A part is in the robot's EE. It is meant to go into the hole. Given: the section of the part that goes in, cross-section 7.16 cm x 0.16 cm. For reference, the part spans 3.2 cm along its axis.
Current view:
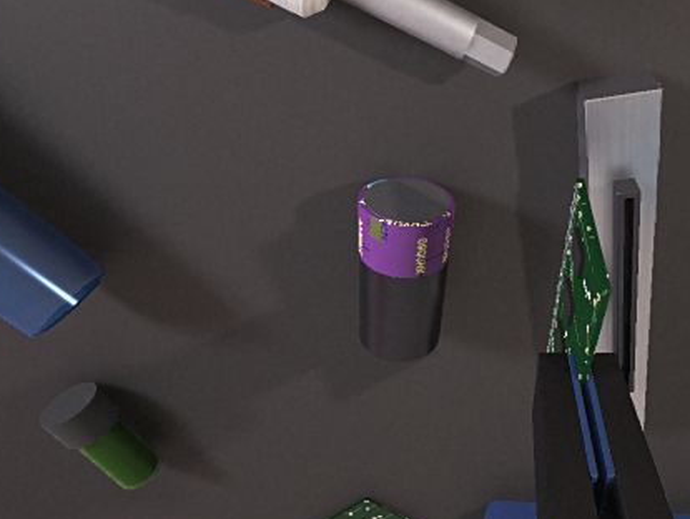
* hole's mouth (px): (627,307)
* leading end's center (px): (559,296)
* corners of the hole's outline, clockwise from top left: (624,201), (634,199), (629,389), (621,389)
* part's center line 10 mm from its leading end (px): (563,326)
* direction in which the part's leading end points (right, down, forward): [0.00, -0.72, 0.69]
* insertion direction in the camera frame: [0.01, -0.61, 0.79]
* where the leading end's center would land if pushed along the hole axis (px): (553,264)
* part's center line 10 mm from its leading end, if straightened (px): (564,322)
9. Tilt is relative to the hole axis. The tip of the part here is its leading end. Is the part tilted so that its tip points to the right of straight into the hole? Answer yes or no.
yes
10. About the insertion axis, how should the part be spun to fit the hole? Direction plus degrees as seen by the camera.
CCW 9°
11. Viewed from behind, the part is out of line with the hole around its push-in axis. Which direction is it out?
Clockwise
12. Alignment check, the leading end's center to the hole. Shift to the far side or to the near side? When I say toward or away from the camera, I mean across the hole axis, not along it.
far side
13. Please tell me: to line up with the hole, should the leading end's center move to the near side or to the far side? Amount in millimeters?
21.9 mm to the far side
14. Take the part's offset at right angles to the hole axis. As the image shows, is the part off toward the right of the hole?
No
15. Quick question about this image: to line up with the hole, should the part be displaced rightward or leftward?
It should be displaced rightward.
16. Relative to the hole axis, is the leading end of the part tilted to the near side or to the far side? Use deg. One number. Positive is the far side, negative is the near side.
-8
